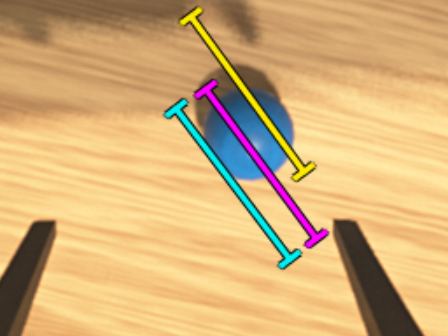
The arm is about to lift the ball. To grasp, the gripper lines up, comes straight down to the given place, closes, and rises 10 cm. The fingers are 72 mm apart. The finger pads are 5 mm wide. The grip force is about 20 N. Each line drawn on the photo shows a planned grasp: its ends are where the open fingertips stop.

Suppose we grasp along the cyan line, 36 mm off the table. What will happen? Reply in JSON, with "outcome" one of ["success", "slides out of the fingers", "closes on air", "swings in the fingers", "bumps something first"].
{"outcome": "closes on air"}
